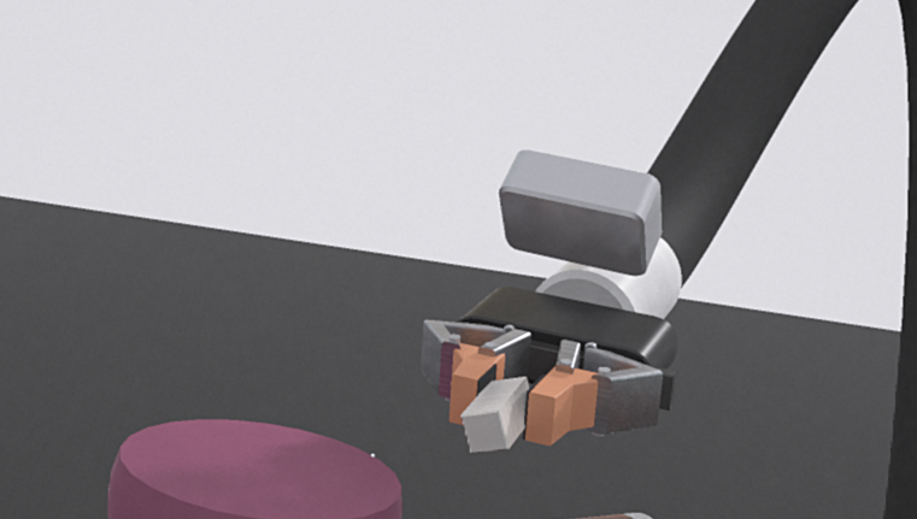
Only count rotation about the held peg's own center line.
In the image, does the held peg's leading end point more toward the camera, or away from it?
toward

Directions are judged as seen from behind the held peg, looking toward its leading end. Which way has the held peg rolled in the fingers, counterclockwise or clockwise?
clockwise

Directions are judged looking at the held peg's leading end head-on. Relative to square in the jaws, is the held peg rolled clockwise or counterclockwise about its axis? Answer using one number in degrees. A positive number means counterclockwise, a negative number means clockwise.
19.5
